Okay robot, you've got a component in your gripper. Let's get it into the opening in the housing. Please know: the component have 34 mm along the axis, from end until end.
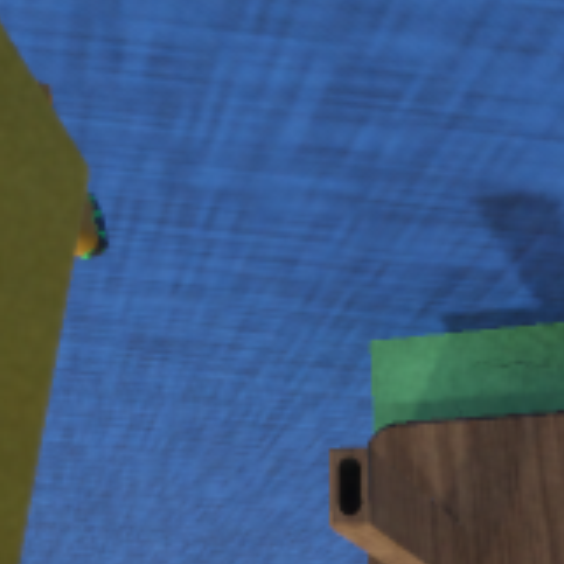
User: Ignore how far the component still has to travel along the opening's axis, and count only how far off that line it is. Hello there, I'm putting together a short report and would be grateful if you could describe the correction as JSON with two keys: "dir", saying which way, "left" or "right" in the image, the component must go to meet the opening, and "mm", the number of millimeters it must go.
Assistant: {"dir": "right", "mm": 0.9}
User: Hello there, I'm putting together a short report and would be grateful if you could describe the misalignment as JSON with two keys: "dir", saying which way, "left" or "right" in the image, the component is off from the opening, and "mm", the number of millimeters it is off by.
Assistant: {"dir": "left", "mm": 0.9}
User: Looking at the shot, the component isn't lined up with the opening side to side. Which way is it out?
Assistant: Left
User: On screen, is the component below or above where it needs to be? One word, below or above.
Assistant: above
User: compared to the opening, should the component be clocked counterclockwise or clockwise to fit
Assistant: clockwise
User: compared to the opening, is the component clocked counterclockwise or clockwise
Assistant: counterclockwise
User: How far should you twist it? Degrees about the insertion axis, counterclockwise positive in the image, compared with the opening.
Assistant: -13.8
